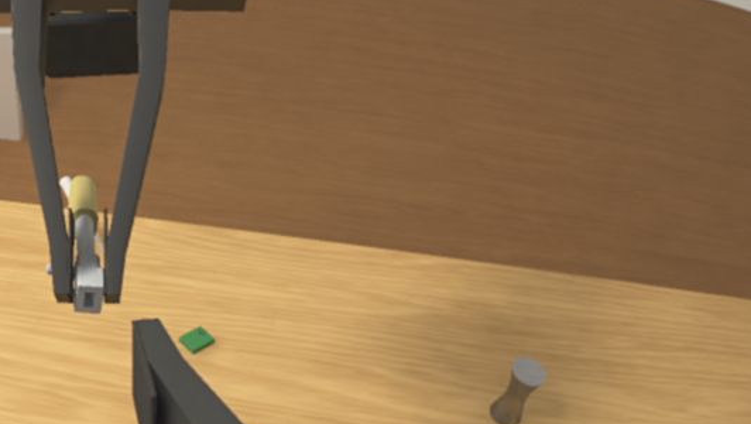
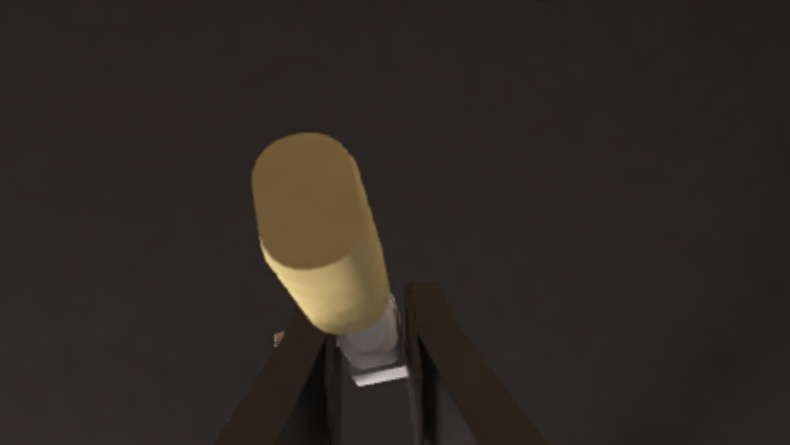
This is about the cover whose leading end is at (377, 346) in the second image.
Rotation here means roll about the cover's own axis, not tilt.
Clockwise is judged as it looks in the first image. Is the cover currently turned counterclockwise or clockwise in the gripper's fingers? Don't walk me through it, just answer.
Clockwise

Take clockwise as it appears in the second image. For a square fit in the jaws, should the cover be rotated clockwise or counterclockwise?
Clockwise

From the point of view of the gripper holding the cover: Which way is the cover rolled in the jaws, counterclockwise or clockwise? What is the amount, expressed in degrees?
Counterclockwise, 8 deg
